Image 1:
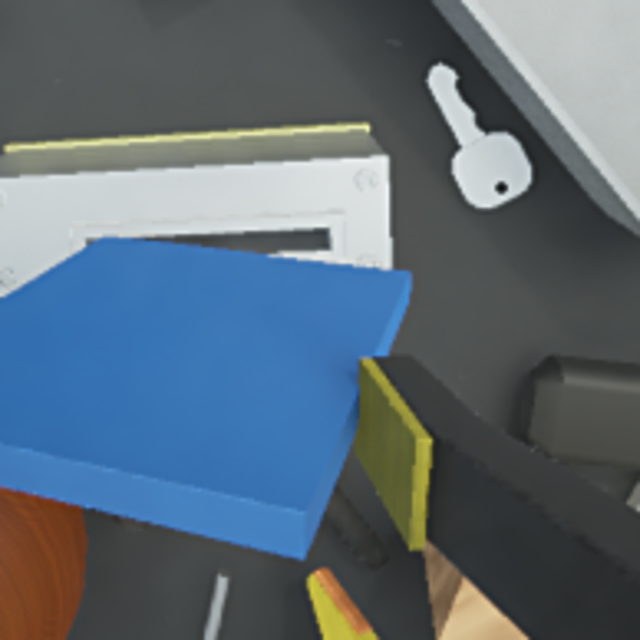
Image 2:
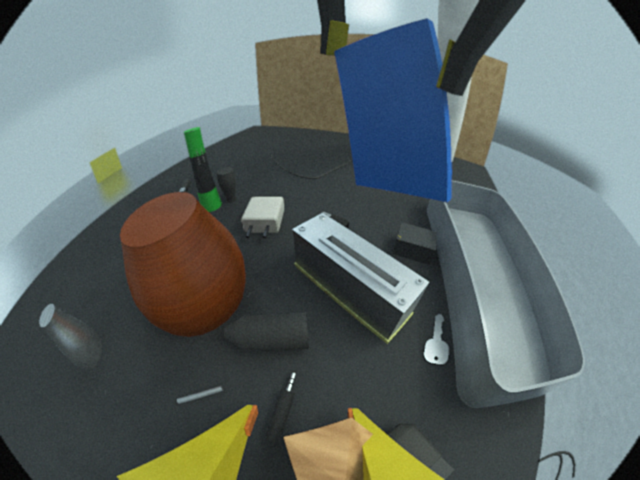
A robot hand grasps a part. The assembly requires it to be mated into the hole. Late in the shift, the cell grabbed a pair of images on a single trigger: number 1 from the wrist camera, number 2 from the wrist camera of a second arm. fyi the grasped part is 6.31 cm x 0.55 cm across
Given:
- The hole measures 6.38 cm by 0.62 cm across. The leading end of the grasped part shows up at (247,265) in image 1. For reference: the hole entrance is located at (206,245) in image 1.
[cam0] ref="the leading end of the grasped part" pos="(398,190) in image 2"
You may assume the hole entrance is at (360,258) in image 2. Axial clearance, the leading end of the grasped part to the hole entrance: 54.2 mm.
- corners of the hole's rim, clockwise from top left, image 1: (84,239), (330,228), (331,251), (86,262)
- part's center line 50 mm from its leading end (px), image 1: (156,356)
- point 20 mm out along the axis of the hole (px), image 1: (204,270)
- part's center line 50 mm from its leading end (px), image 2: (389,101)
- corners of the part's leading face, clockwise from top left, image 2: (356,185), (361,183), (451,199), (446,202)
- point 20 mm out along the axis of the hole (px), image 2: (364,236)
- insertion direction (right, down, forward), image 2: [0.00, 0.75, 0.67]
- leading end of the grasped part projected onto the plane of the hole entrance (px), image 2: (382,257)
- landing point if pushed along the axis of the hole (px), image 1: (244,198)
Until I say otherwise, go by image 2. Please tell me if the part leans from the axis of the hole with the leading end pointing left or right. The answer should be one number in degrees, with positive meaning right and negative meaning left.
14
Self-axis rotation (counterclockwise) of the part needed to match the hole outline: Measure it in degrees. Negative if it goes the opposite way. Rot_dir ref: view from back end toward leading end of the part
5
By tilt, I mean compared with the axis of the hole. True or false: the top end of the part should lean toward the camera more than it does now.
True
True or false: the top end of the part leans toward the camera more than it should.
False
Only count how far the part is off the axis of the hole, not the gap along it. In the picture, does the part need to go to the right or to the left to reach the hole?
It needs to go to the left.
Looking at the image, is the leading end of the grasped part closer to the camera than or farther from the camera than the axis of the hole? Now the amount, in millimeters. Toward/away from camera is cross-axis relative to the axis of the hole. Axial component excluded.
farther, 5.3 mm
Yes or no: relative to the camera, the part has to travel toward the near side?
Yes
